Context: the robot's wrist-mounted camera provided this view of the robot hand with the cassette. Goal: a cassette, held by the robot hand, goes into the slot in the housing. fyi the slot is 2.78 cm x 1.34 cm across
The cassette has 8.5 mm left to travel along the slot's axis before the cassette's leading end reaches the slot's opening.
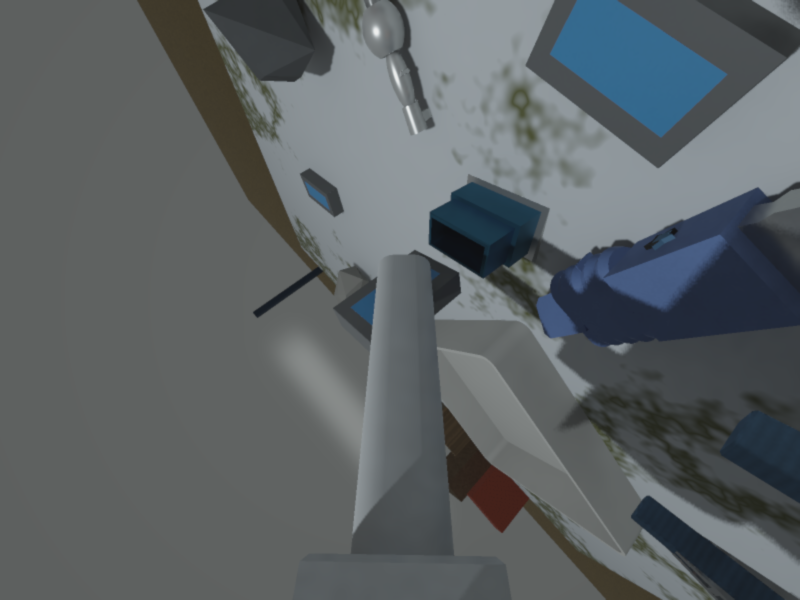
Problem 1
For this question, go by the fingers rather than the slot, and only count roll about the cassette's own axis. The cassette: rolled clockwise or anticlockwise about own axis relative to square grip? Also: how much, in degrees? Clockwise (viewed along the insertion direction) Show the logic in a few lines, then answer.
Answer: Across its tip, its midline runs from [417, 259] to [460, 282]
Square in the fingers, that would run from [416, 256] to [460, 285]
So it's rolled about 8° anticlockwise
Answer: 8° anticlockwise
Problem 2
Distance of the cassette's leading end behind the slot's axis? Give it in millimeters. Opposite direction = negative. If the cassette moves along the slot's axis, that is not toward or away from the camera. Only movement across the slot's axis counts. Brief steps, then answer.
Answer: Tip at [437, 270], slot at [455, 245]
Gap along the axis ≈ 8.5 mm
Pushed straight in, it lands at [451, 261]
Its miss has a component of 11.7 px away from the viewer
Scale that way ≈ 1.49 px/mm
Offset = 11.7 / 1.49 = 7.9 mm
Answer: 7.9
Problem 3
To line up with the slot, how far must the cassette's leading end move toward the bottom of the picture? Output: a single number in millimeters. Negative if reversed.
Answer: -4.8
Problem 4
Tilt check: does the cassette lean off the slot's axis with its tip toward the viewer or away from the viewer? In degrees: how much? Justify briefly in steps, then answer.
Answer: Tip at [437, 270]
30 mm back along its center line: [383, 312]
If it were straight, that would be at [382, 306]
The difference has a component of 2.2 px away from the viewer
At about 0.96 px/mm, that's 2.2 / 0.96 = 2.3 mm
Its back end leans asin(2.3 / 30) = 4° that way, so its tip points toward the viewer
Answer: 4° toward
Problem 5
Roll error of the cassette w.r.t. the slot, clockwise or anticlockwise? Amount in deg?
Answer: 8° anticlockwise
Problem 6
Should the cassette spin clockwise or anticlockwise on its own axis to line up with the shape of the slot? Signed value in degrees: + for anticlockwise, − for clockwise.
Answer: -8
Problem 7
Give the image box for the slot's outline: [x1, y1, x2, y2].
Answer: [430, 217, 484, 274]
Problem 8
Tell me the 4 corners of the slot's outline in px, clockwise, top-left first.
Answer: [431, 217], [484, 247], [479, 274], [430, 243]
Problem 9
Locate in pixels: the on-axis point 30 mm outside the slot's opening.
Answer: [399, 280]
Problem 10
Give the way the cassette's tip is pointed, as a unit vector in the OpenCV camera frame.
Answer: [0.74, -0.57, 0.35]
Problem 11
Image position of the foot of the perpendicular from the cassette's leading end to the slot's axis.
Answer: [440, 254]
